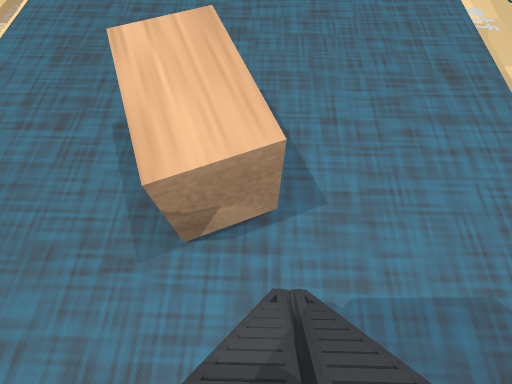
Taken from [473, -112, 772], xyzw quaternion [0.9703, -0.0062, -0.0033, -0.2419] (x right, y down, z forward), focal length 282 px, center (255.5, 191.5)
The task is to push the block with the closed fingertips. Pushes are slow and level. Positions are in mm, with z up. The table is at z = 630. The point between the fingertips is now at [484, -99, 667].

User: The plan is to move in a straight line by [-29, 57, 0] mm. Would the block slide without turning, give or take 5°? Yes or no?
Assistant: Yes
